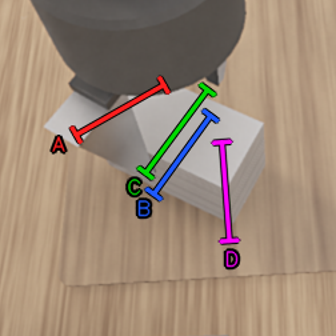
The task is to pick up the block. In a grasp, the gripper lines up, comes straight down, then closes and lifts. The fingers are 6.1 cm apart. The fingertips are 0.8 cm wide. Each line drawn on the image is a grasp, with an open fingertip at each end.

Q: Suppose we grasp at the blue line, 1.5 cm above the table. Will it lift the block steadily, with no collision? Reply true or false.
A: true
